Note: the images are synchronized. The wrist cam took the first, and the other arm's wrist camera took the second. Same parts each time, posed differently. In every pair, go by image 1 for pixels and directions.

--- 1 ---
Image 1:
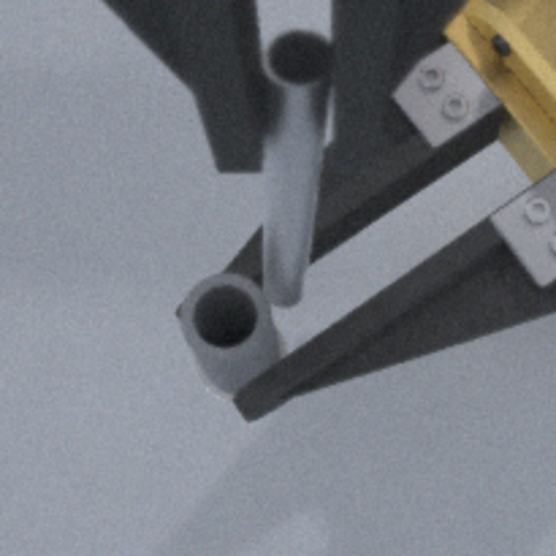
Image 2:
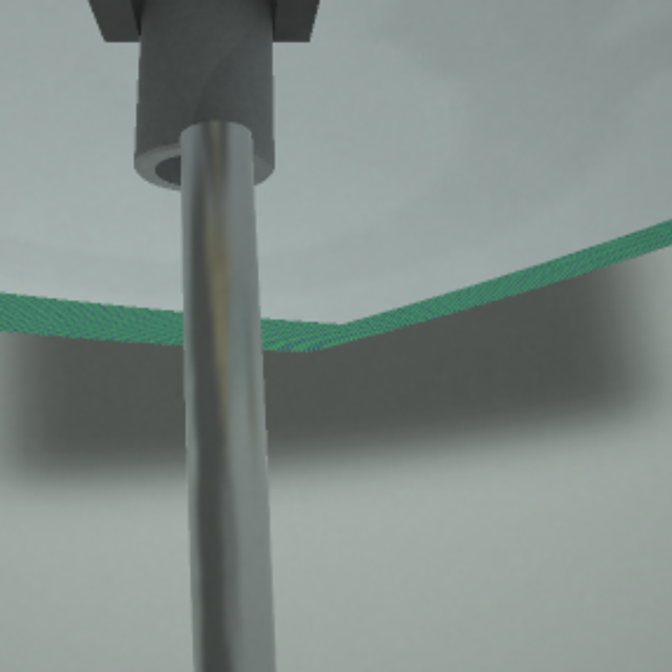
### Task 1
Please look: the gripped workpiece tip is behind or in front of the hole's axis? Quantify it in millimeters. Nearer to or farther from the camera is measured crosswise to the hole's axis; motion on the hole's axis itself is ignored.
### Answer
Behind, 2 mm
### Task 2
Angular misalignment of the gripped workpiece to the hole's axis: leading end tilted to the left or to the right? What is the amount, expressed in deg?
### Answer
Left, 3°
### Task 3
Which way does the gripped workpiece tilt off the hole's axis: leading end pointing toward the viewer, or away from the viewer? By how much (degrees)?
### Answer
Away, 1°

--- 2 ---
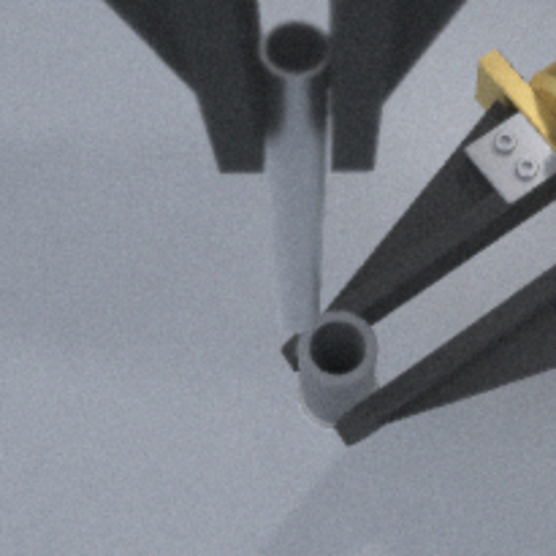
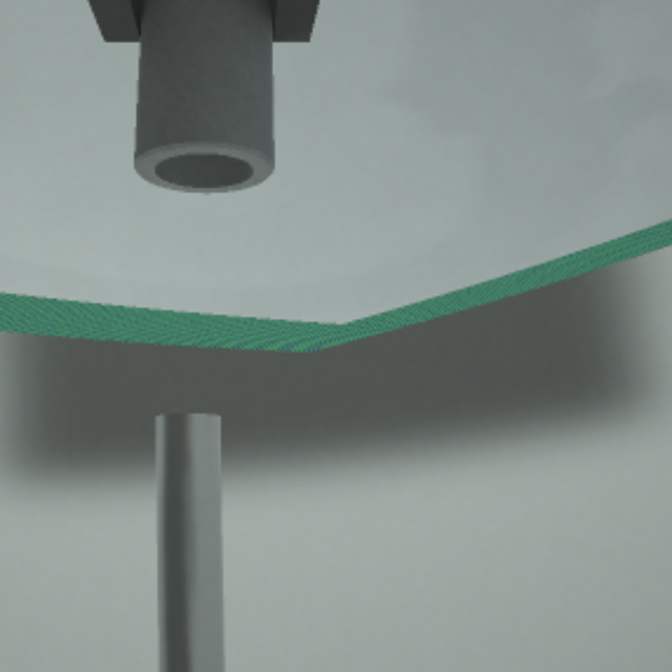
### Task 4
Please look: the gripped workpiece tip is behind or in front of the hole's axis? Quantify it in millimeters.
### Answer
In front, 2 mm
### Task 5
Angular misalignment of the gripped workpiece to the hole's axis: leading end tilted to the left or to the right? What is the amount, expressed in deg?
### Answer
Left, 2°
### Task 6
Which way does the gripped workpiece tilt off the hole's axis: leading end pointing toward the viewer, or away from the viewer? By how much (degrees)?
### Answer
0°
